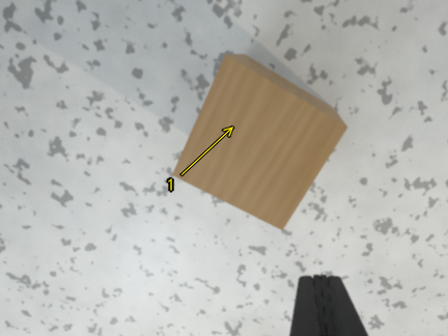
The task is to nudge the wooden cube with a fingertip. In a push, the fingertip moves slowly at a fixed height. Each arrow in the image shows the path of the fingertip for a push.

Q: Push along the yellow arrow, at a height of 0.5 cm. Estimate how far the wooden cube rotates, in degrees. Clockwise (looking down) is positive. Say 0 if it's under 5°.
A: 30
